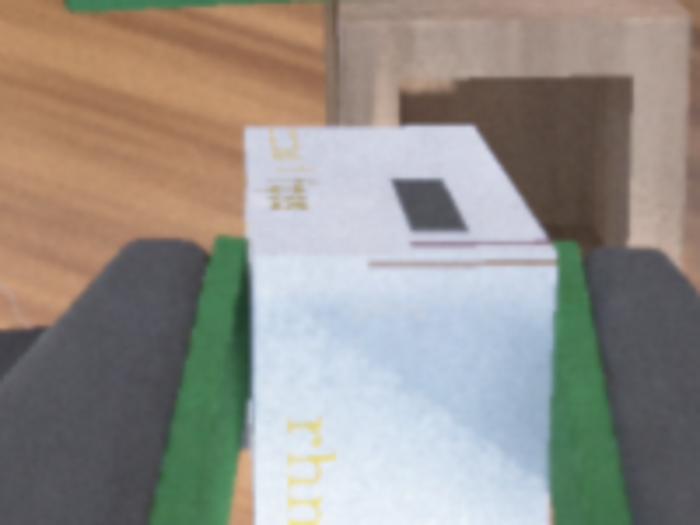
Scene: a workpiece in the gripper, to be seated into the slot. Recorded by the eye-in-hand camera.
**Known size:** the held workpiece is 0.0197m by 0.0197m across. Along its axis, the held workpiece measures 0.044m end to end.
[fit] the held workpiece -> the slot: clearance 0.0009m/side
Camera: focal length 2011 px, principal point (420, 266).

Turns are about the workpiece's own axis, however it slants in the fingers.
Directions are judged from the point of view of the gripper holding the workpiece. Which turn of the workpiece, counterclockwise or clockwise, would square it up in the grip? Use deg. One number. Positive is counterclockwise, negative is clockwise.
0

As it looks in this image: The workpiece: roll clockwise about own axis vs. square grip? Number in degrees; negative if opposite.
0

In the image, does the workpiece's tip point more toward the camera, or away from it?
away
